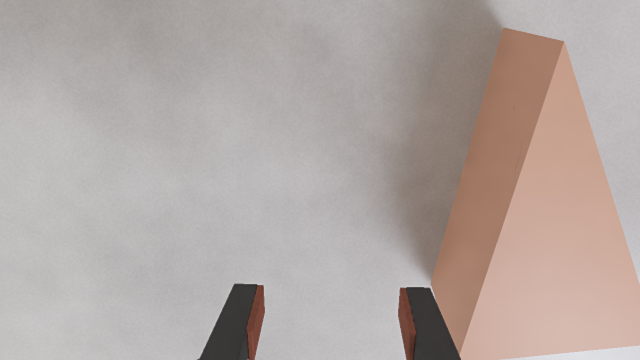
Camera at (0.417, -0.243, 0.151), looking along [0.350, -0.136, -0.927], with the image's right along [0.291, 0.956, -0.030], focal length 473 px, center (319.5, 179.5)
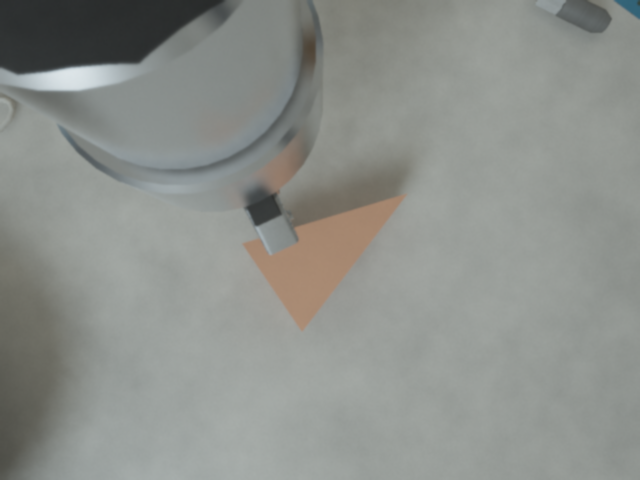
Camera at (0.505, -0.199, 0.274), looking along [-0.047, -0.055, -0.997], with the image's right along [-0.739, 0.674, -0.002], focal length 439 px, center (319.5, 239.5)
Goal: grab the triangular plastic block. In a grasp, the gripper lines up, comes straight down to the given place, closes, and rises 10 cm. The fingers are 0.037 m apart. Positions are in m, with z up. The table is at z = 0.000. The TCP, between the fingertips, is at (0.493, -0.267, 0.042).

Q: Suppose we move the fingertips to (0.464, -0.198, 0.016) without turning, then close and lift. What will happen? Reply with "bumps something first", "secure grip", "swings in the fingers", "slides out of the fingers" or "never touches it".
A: secure grip

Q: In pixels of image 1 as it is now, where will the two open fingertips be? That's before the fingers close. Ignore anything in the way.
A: (468, 107) and (599, 108)

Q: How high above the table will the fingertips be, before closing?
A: 0.016 m

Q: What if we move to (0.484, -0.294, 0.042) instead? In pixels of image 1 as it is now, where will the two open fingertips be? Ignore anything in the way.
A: (161, 295) and (294, 298)
